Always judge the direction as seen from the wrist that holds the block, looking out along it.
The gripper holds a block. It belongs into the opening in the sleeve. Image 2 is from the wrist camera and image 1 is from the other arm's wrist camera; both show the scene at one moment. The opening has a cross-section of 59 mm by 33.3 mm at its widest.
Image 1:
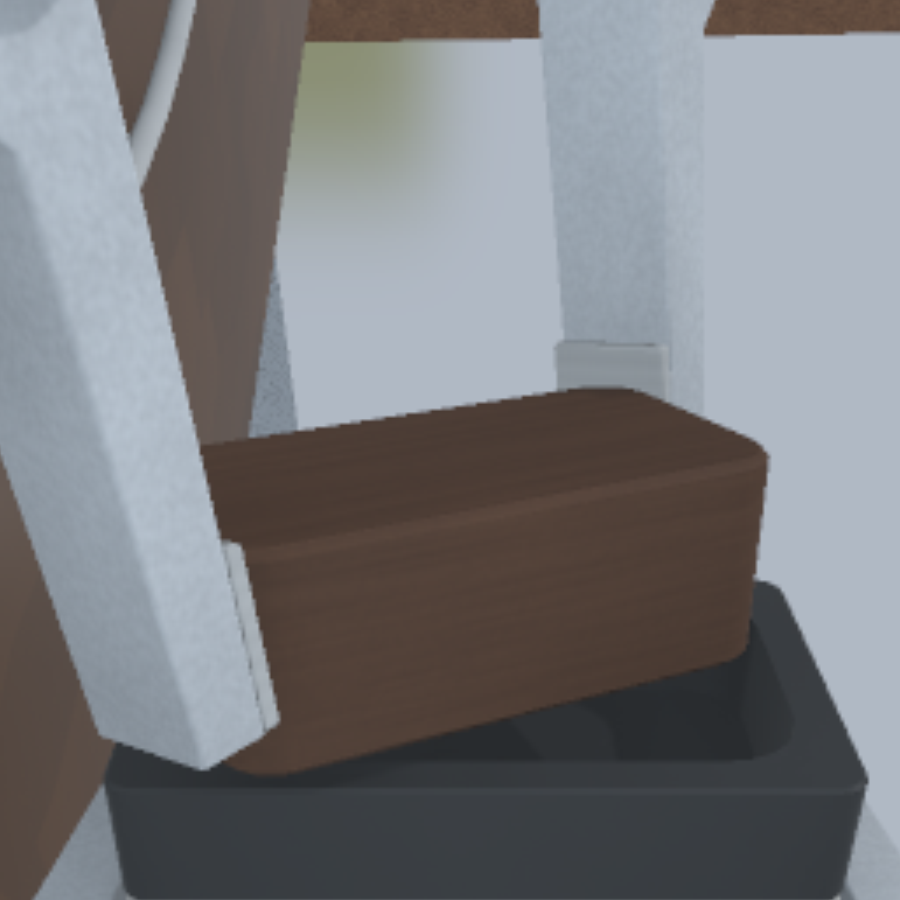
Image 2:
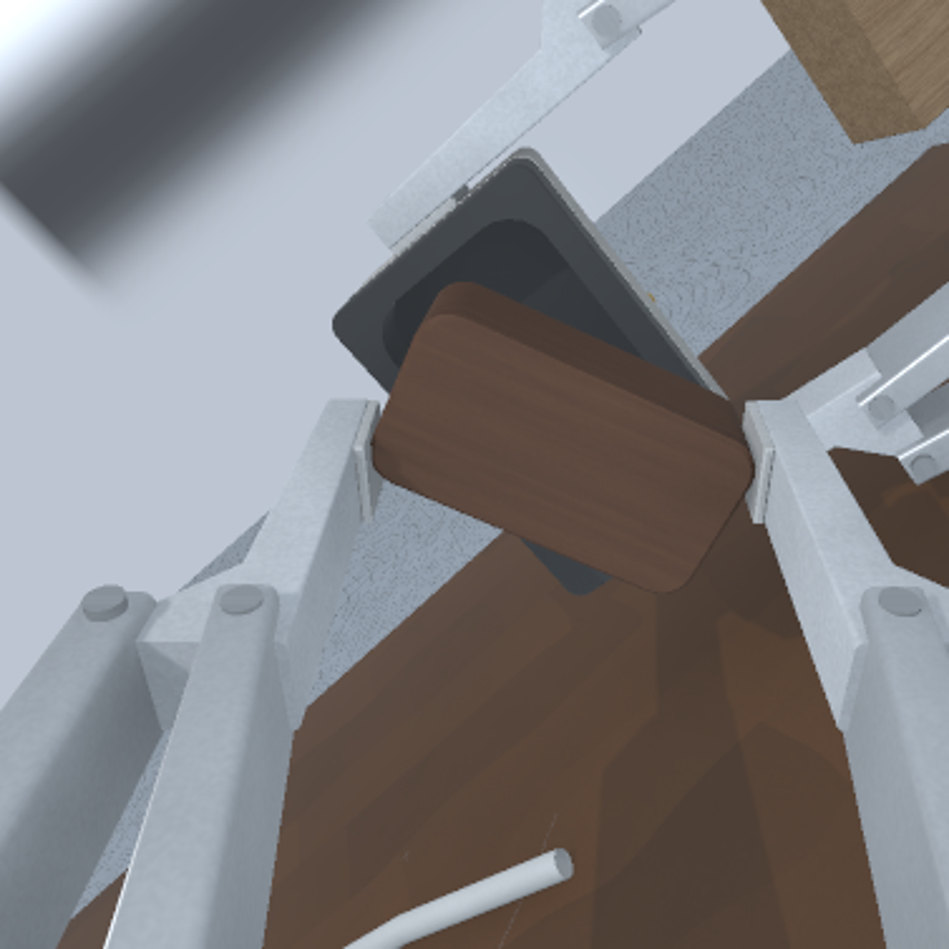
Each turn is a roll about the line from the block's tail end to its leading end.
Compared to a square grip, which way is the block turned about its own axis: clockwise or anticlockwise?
Clockwise
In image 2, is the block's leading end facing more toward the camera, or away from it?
Away
